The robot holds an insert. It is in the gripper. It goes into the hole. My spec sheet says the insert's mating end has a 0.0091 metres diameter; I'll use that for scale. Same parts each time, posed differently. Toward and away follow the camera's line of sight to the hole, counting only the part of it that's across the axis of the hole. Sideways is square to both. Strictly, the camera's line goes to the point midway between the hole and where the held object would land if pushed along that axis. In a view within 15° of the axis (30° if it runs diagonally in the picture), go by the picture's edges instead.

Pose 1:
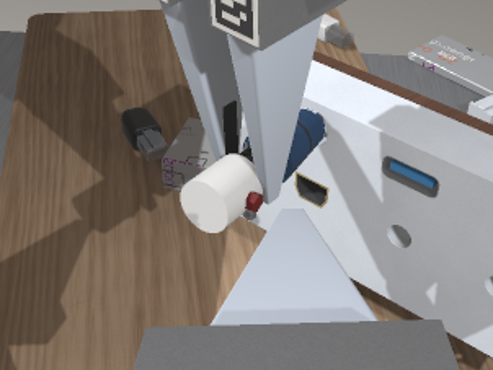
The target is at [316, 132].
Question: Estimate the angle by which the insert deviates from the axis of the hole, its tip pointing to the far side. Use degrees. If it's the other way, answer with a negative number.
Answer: 7
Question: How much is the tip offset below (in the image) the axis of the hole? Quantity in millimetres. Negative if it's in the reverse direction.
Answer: -3.4
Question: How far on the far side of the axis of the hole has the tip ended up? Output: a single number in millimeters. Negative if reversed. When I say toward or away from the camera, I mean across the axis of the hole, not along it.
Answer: -4.8
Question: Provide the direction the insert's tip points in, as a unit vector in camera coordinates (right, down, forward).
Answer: [0.50, -0.40, 0.76]
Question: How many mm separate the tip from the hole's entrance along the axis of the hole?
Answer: 0.5 mm

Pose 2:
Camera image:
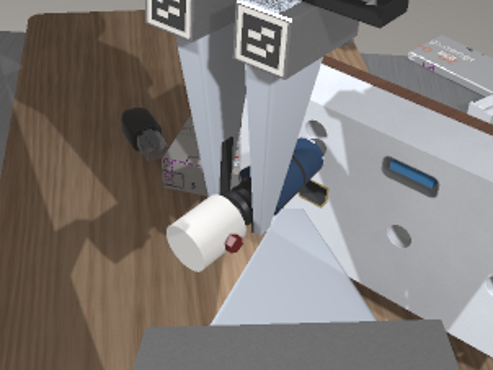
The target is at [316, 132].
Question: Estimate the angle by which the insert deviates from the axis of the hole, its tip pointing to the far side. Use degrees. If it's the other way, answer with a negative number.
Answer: -6
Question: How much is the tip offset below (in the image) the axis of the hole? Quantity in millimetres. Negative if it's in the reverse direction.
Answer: 4.6
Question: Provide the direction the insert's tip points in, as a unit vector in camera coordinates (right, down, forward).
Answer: [0.64, -0.48, 0.59]
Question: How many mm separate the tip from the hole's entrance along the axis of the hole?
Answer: 0.5 mm

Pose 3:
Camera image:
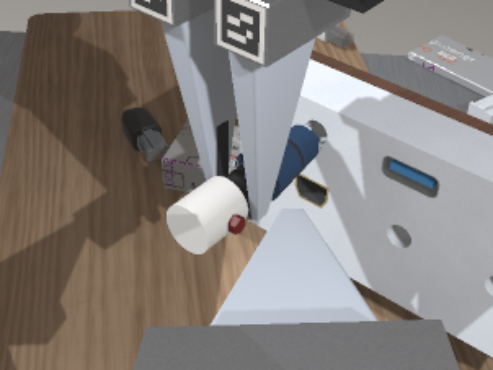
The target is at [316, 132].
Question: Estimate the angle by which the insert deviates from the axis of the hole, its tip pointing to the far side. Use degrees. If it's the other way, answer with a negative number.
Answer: 0
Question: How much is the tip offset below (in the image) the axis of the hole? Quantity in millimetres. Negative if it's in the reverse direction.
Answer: 0.0
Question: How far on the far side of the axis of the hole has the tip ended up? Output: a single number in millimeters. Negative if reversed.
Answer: 0.0
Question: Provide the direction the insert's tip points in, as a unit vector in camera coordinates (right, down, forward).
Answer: [0.59, -0.44, 0.68]
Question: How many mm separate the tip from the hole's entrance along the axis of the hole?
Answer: 1.1 mm

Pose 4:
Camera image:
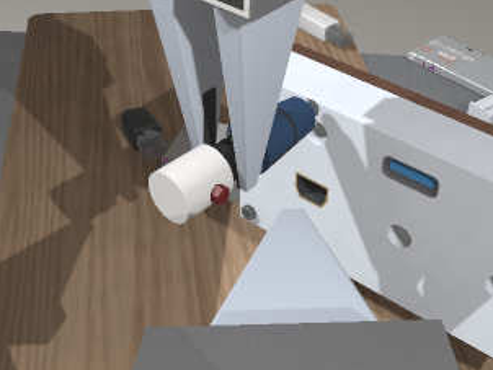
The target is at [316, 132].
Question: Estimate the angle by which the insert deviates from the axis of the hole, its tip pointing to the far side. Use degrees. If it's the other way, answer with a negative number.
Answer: -3
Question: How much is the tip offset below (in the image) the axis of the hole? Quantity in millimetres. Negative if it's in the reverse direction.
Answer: -8.0
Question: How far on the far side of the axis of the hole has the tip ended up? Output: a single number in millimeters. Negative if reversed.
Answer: -10.6
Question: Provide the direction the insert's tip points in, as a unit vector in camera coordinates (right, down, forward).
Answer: [0.64, -0.43, 0.64]
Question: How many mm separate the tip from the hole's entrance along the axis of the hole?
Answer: 4.2 mm

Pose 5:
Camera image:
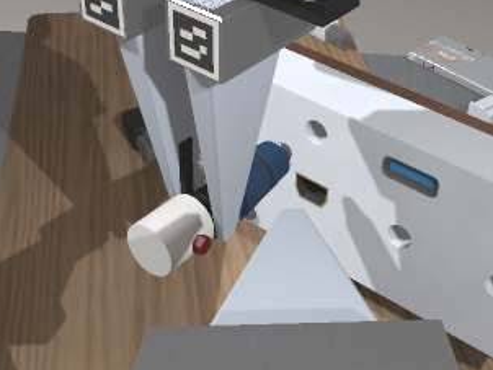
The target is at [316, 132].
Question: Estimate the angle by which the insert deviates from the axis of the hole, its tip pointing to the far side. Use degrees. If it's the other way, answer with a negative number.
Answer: 3
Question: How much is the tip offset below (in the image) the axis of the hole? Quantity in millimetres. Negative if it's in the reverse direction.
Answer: -1.5
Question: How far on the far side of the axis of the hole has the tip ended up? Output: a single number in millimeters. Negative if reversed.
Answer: 0.2
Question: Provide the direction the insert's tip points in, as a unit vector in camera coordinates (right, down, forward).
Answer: [0.56, -0.42, 0.71]
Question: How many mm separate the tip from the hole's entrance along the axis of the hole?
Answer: 16.8 mm
